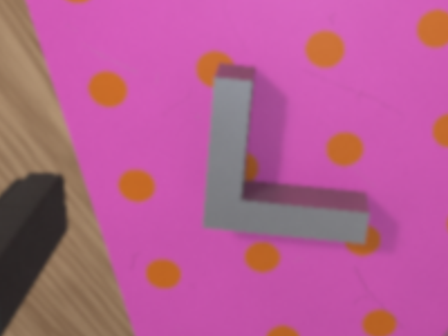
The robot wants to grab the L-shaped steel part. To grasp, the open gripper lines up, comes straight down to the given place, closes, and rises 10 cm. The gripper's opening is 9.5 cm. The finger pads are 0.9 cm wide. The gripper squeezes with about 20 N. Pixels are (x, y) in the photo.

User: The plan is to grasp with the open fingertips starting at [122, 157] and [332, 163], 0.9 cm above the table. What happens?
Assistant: It's held firmly, and lifts cleanly.
